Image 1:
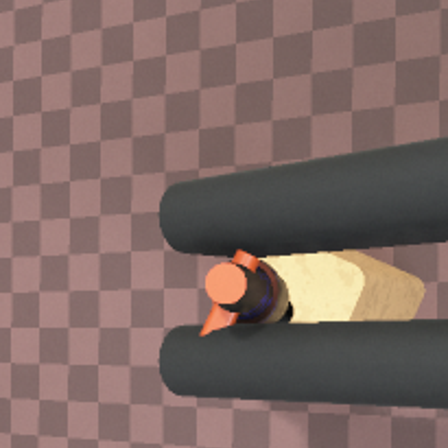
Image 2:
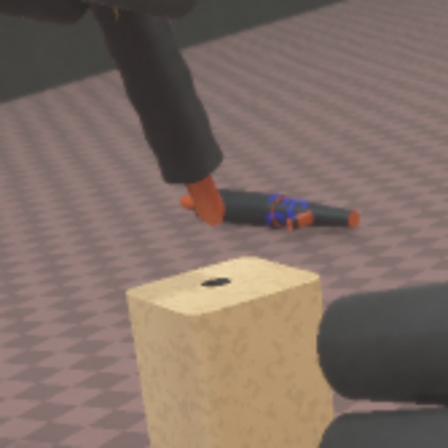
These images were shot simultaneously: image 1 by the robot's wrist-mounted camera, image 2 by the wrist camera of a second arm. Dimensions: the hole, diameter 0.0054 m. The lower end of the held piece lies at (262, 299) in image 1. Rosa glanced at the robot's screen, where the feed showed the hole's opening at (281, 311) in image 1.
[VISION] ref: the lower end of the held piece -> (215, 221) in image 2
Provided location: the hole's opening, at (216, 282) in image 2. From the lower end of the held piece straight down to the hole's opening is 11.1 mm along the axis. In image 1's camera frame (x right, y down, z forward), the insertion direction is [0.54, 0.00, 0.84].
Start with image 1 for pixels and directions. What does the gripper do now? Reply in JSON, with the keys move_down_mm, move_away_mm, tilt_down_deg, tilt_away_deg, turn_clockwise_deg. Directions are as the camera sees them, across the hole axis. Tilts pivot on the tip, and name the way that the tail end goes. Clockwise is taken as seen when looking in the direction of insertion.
{"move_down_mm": 2.2, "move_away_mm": 0.7, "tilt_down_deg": 1, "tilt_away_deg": 22, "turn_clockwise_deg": 0}
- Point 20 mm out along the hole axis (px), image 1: (238, 308)
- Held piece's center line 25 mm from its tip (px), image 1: (254, 295)
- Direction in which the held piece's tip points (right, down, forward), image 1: [0.19, -0.02, 0.98]
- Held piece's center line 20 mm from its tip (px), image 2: (174, 121)
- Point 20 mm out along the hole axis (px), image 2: (201, 169)
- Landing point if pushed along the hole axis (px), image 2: (223, 284)
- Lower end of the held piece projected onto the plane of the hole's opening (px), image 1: (285, 301)
